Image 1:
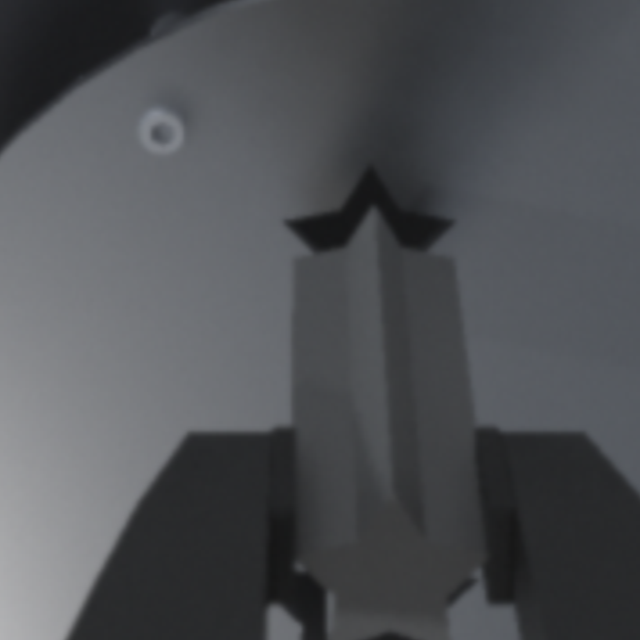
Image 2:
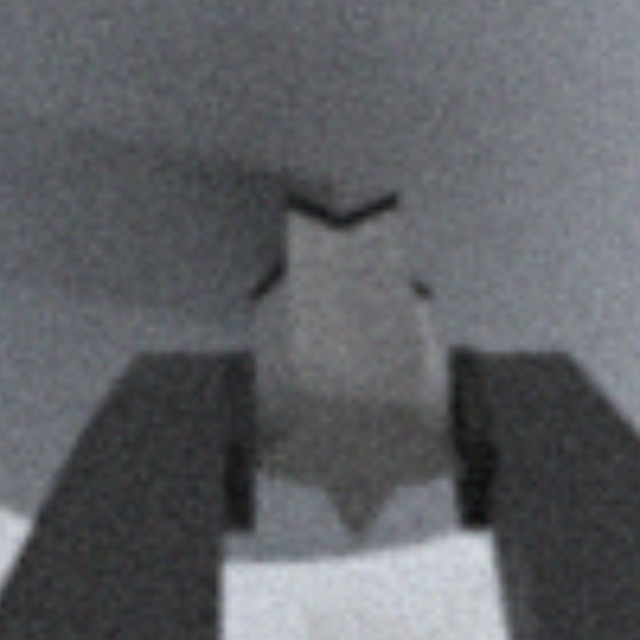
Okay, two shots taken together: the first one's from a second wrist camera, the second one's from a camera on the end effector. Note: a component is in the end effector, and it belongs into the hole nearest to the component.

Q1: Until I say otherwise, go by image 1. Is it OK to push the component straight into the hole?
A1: Yes. It's lined up and straight, so push it straight in.
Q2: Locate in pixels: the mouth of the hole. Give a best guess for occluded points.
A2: (369, 246)
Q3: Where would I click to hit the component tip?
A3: (373, 281)
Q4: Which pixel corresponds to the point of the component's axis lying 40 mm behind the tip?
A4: (389, 544)
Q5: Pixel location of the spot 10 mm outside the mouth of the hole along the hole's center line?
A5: (372, 299)
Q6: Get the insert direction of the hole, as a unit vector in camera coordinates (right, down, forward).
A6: [0.00, -0.38, 0.92]
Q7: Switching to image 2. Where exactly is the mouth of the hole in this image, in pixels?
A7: (341, 268)
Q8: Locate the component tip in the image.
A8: (340, 282)
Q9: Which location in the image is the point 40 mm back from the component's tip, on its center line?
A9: (356, 420)
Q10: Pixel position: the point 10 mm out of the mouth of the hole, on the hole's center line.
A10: (344, 296)
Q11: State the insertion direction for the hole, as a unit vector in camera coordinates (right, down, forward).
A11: [0.00, -0.09, 1.00]
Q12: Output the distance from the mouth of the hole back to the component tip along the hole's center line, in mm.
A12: 6.1 mm
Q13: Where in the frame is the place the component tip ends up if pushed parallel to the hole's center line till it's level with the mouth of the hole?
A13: (338, 265)
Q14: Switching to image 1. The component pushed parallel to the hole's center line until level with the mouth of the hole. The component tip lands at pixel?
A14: (371, 249)
